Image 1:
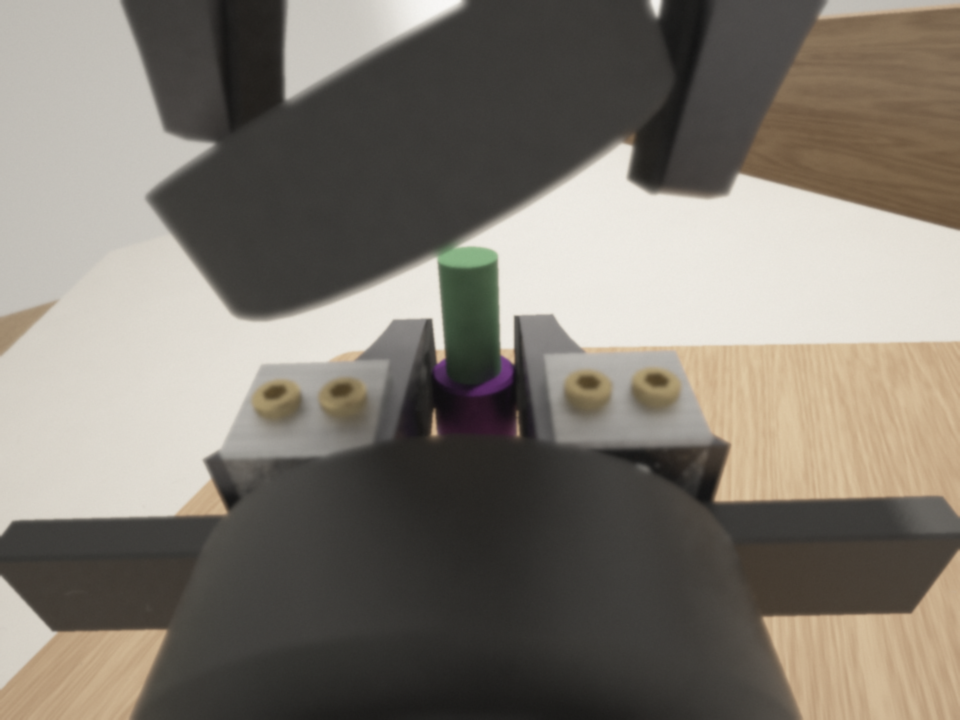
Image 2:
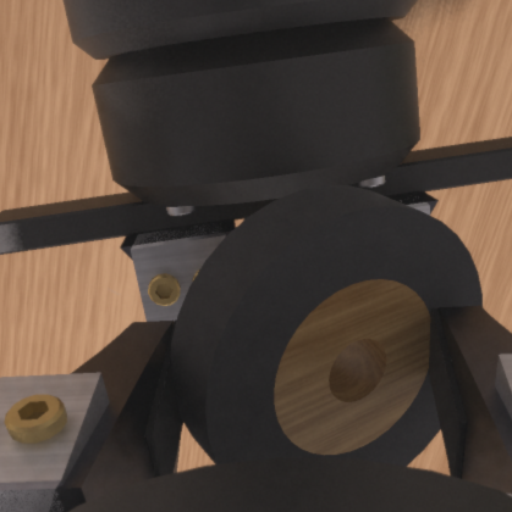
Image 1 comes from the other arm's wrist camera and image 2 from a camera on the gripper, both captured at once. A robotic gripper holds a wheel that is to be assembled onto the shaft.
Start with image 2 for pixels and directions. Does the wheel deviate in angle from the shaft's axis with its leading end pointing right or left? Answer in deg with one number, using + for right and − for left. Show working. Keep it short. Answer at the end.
Leading end at (311, 337)
10 mm back along its center line: (348, 363)
If it were straight, that would be at (321, 368)
The difference has a component of 27.8 px right
At about 6.9 px/mm, that's 27.8 / 6.9 = 4.0 mm
Its back end leans asin(4.0 / 10) = 24° that way, so its leading end points left
Final answer: -24
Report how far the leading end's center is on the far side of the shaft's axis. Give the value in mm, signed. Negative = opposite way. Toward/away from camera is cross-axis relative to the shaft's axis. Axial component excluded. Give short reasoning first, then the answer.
Image 2: leading end at (311, 337), shaft at (309, 417)
Image 1: leading end at (443, 192), shaft at (467, 256)
Let g be the gap along the axis, d the offset away from image 2's camera, and s the offset to the right in image 2
s ≈ 4.0 mm
In image 2 it looks -12.2 mm out along the axis: 0.57 g + 0.82 d - 0.02 s = -12.2
In image 1 it looks 6.5 mm out along the axis: 0.94 g + 0.34 d - 0.02 s = 6.5
Solving: g = 16.5 mm, d = -26.2 mm
Final answer: -26.2
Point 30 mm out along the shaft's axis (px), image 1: (455, 36)
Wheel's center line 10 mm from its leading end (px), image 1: (394, 97)
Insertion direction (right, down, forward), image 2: [-0.13, -0.49, 0.86]
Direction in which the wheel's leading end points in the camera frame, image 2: [-0.52, -0.42, 0.74]
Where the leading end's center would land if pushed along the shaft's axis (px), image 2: (299, 293)
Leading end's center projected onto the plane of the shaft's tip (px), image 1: (453, 335)
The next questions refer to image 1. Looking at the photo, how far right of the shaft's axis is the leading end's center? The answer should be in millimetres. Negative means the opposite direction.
-2.5
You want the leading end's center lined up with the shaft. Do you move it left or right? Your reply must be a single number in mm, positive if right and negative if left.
2.5
